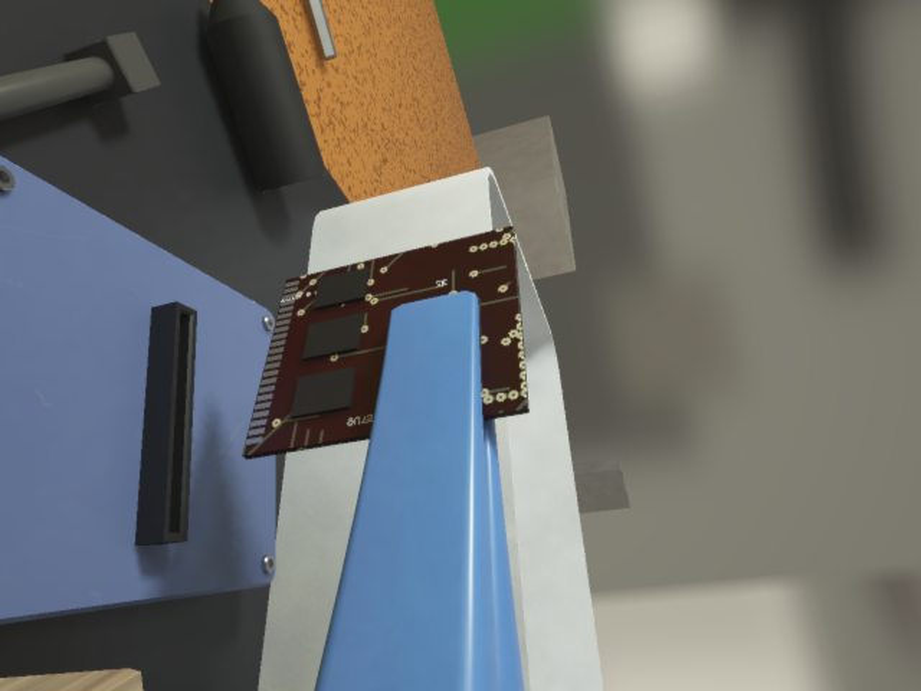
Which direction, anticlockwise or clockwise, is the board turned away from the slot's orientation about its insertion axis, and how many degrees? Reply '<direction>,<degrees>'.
clockwise,20
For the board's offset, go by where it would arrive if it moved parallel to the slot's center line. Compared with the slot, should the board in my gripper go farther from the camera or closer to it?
It should go closer to the camera.
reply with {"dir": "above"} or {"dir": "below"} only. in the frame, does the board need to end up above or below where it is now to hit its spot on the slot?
{"dir": "below"}
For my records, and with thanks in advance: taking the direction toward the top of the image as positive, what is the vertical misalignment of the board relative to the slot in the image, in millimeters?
+8.3 mm
